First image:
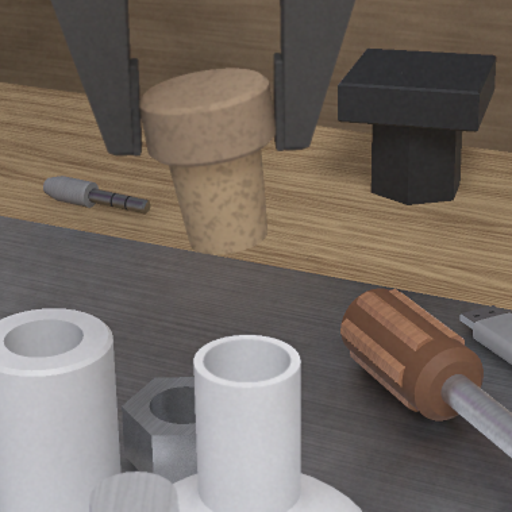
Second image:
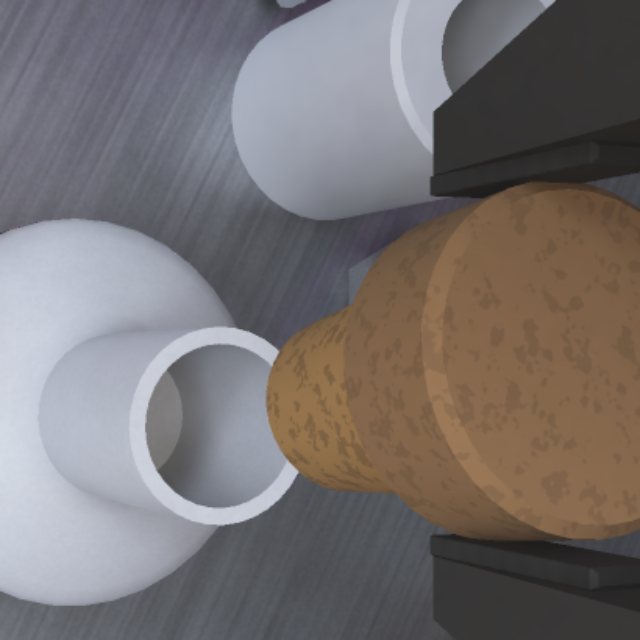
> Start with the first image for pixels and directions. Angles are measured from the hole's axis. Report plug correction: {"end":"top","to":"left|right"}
{"end":"top","to":"right"}
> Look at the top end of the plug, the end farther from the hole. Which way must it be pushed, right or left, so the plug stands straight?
Right
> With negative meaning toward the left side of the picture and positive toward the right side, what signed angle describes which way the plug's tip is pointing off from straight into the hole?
+8°
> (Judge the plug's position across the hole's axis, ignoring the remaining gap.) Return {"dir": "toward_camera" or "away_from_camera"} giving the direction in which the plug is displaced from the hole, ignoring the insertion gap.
{"dir": "toward_camera"}
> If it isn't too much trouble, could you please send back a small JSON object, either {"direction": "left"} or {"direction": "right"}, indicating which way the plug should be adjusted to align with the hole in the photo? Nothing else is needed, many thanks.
{"direction": "right"}
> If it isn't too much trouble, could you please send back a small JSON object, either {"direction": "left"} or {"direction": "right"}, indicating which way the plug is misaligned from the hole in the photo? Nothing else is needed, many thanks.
{"direction": "left"}
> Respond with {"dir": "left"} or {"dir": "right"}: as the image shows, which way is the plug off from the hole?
{"dir": "left"}
